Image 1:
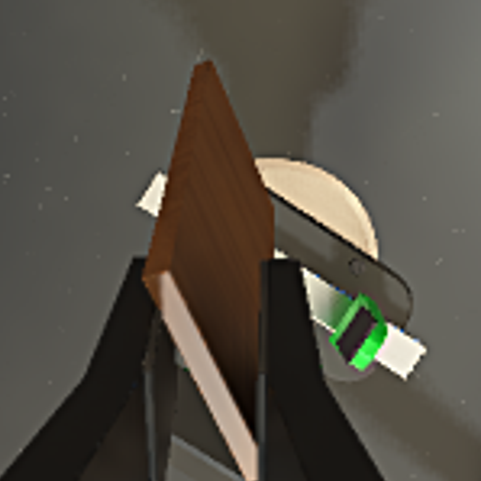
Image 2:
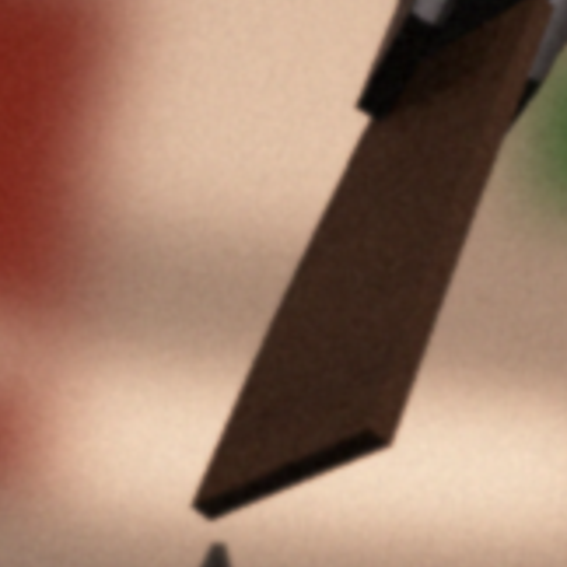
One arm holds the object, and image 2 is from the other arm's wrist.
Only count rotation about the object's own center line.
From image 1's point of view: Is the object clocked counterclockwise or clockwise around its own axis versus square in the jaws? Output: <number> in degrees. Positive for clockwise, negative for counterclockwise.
-22
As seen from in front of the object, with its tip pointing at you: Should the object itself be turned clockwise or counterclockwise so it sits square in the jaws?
Counterclockwise
